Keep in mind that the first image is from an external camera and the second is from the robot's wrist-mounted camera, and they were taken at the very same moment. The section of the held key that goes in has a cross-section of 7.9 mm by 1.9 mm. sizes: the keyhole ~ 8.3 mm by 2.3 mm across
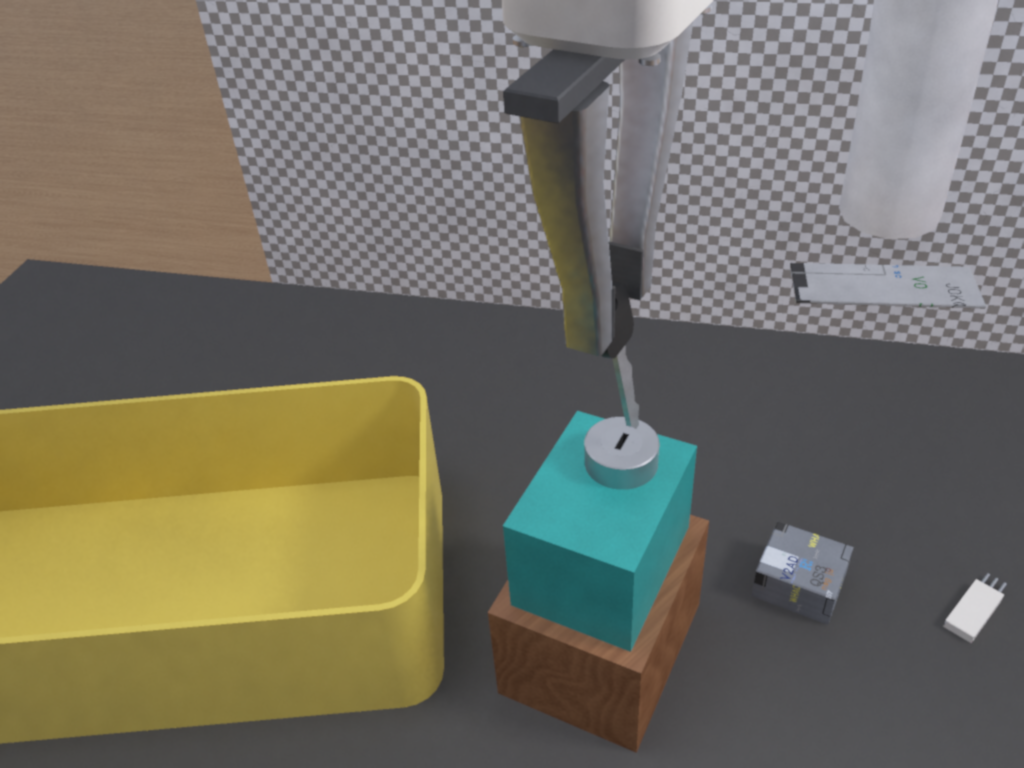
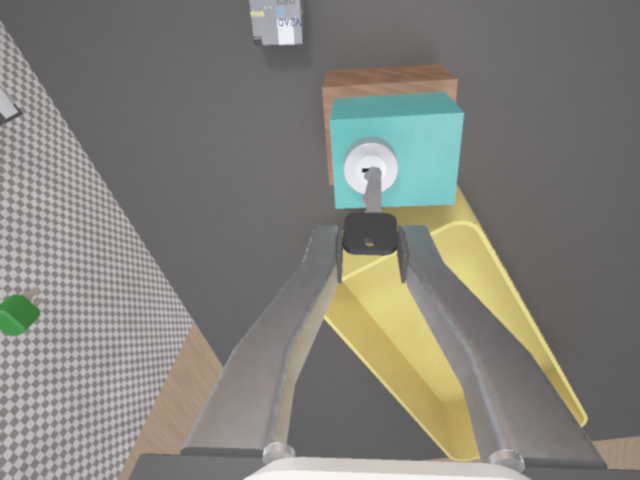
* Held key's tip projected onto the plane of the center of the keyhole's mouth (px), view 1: (634,446)
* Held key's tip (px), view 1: (635,426)
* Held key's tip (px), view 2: (372,168)
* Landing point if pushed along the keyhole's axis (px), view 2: (371,160)
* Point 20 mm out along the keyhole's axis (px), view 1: (622,397)
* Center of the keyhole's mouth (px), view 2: (370,170)
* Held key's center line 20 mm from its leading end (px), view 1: (625,376)
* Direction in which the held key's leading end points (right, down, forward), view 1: [0.23, 0.83, 0.51]
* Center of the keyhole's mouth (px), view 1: (621,441)
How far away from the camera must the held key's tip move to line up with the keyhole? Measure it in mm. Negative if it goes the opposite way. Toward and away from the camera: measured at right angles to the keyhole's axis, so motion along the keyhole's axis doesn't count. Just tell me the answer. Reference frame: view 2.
5
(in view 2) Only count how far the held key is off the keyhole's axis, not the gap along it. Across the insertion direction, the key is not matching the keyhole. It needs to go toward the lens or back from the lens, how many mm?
Back from the lens, 5 mm.
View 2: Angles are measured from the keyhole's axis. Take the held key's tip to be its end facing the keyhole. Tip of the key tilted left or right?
Right
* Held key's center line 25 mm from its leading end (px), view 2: (371,205)
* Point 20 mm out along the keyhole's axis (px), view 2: (372,188)
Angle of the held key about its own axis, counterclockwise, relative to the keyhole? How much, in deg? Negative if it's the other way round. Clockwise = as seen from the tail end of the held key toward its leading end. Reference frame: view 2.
-2
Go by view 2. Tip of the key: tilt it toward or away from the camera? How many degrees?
Away, 13°
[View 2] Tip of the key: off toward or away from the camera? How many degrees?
Toward, 13°
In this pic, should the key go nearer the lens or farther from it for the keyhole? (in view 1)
Farther
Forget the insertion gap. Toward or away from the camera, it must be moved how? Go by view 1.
Away from the camera
